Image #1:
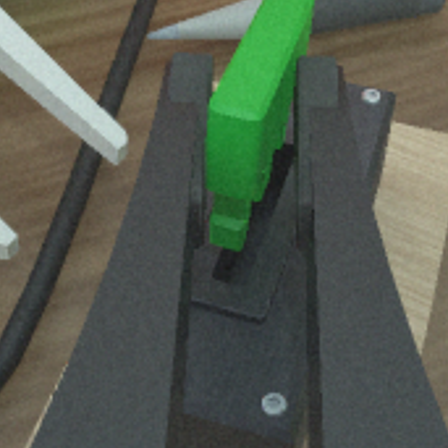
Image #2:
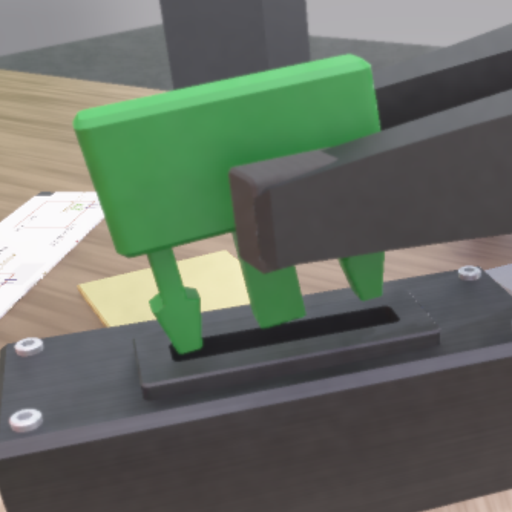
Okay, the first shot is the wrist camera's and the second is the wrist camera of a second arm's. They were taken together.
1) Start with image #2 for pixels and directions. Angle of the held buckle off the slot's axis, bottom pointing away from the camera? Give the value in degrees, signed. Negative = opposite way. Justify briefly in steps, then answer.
Bottom at (279, 316)
30 mm back along its center line: (234, 131)
If it were straight, that would be at (258, 129)
The difference has a component of 1.3 px farther from the camera
At about 1.78 px/mm, that's 1.3 / 1.78 = 0.7 mm
Its top leans asin(0.7 / 30) = 1° that way, so its bottom points closer to the camera
=> -1

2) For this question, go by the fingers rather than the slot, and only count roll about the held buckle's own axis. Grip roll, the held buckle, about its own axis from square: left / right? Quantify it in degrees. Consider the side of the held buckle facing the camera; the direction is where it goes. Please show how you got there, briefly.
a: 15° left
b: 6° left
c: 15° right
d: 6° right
Across its bottom, its midline runs from (176, 346) to (377, 289)
Square in the fingers, that would run from (183, 356) to (365, 281)
So it's rolled about 15° left
=> a

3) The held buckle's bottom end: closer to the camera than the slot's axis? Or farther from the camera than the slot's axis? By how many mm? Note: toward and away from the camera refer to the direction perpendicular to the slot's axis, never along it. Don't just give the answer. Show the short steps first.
Image #2: bottom at (279, 316), slot at (287, 332)
Image #1: bottom at (249, 187), slot at (257, 207)
Let g be the gap along the axis, d the offset away from image #2's camera, and s the offset to the right in image #2
s ≈ -1.0 mm
In image #2 it looks 2.6 mm out along the axis: 0.89 g + 0.46 d = 2.6
In image #1 it looks -1.7 mm across the axis (right is positive): 0.9 d - 0.43 s = -1.7
Solving: g = 4.1 mm, d = -2.4 mm
=> closer, 2.4 mm

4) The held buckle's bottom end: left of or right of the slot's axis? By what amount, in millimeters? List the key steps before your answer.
Bottom at (279, 316), slot at (287, 332)
Gap along the axis ≈ 4.1 mm
Pushed straight in, it lands at (282, 339)
Its miss has a component of 5.8 px left
Scale that way ≈ 6.03 px/mm
Offset = 5.8 / 6.03 = 1.0 mm
=> left, 1.0 mm

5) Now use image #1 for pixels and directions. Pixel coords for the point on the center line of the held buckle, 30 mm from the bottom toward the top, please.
(264, 69)

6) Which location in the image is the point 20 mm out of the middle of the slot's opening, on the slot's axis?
(259, 141)

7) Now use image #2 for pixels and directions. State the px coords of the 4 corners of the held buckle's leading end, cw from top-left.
(173, 338), (371, 282), (383, 295), (178, 354)

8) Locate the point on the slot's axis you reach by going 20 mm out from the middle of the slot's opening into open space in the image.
(275, 218)

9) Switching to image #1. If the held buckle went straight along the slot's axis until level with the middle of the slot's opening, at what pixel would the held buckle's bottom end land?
(249, 200)
